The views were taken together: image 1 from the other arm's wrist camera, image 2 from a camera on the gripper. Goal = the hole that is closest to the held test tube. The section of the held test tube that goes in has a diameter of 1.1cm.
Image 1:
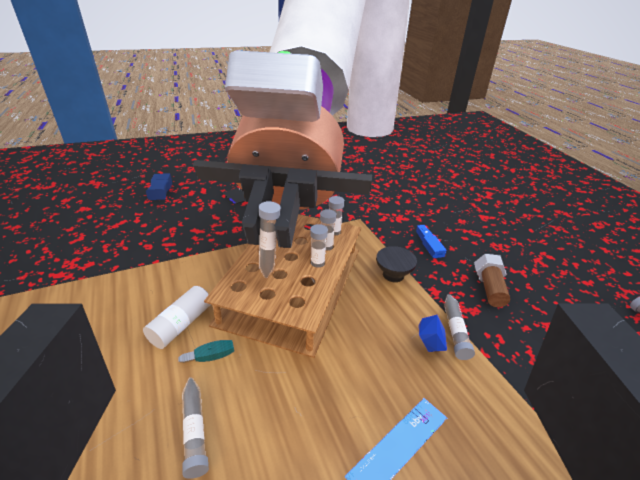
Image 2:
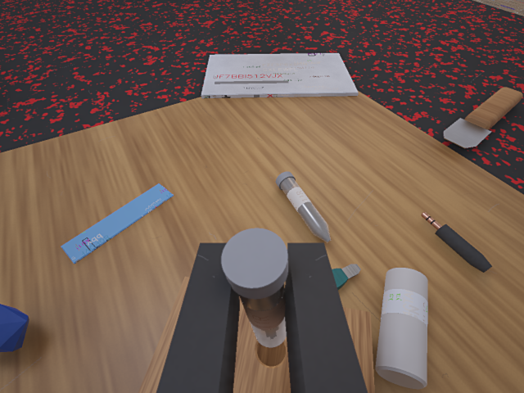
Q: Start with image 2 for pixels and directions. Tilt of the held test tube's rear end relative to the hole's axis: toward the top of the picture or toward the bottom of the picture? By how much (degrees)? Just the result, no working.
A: Down, 1 deg
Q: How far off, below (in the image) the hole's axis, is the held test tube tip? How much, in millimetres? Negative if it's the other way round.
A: -0.1
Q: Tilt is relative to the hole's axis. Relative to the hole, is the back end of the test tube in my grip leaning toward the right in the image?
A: No
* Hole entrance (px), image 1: (267, 293)
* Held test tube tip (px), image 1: (266, 277)
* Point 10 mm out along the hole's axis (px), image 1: (266, 283)
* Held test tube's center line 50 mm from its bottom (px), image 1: (269, 218)
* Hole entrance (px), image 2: (271, 349)
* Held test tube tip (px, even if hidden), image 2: (272, 337)
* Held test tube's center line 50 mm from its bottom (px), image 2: (258, 274)
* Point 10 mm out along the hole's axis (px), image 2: (272, 342)
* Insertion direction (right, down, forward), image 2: [0.00, 0.66, 0.75]
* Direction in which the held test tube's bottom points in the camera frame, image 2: [0.09, 0.65, 0.75]
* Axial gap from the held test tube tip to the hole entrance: 16.0 mm
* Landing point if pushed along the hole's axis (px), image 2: (271, 349)
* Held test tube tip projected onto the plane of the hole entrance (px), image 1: (267, 293)
